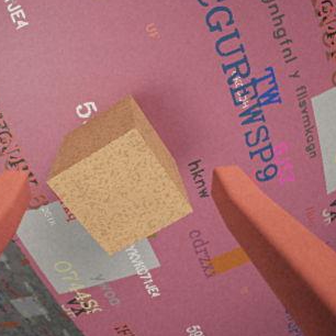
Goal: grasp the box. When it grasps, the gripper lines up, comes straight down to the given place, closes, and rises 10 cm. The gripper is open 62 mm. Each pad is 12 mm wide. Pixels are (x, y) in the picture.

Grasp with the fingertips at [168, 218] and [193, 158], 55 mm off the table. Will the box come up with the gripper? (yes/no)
no
